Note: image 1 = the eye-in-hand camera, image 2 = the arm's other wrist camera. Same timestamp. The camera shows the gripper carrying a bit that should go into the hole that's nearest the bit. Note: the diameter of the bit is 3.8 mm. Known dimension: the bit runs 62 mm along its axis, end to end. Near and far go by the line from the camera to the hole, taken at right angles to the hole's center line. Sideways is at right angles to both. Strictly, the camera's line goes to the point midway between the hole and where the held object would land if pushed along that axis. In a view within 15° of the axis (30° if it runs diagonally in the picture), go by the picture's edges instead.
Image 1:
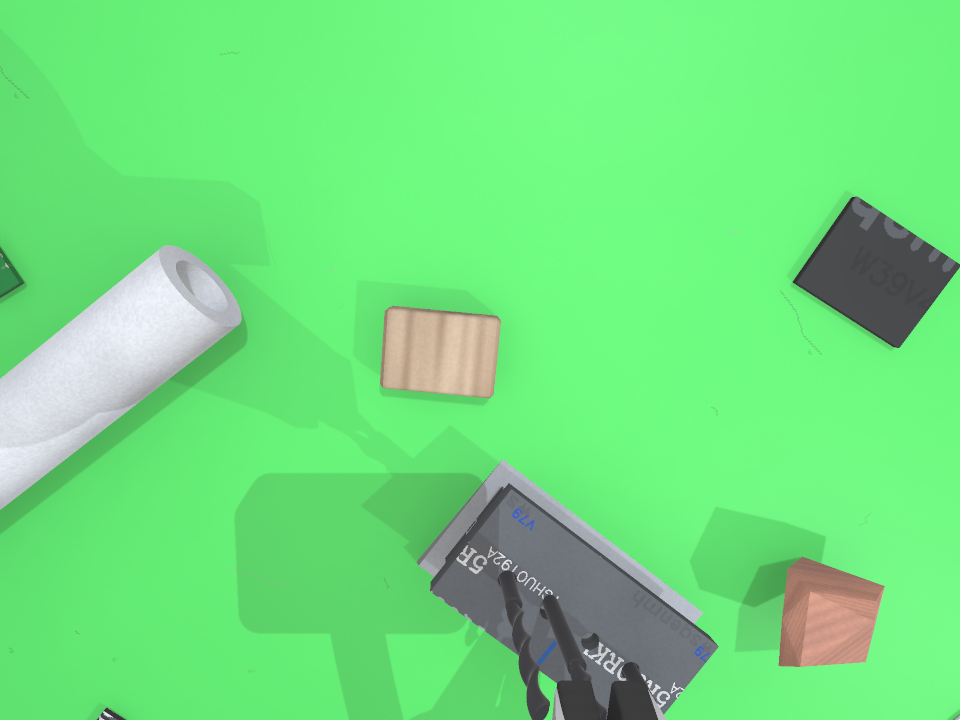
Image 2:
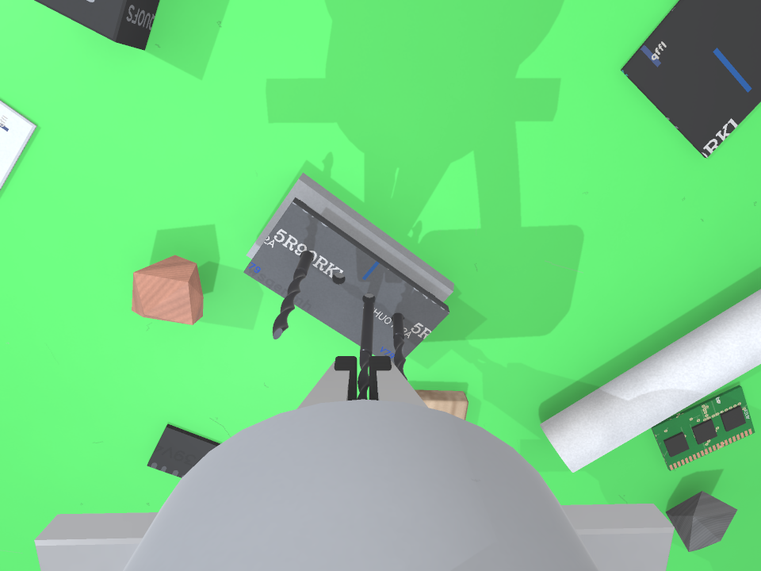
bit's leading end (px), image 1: (549, 601)
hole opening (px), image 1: (549, 611)
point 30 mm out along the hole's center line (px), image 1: (578, 691)
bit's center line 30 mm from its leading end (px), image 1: (579, 674)
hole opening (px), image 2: (368, 299)
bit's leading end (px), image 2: (368, 305)
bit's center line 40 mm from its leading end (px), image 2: (364, 381)
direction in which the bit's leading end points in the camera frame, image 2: [0.01, -0.50, 0.87]
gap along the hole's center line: 0.2 mm
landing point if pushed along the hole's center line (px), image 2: (368, 305)
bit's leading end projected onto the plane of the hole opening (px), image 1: (549, 601)
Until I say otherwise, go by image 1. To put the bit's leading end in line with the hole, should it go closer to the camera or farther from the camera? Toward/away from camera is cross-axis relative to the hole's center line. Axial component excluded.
farther
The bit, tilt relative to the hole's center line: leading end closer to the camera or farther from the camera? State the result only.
farther
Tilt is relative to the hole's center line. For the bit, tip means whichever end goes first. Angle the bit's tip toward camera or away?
toward
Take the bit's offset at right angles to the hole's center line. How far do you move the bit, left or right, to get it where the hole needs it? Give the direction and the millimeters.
0.9 mm left
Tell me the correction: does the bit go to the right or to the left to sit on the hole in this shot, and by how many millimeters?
To the left, 0.9 millimeters
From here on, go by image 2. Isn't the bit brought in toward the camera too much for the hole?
No
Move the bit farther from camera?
No
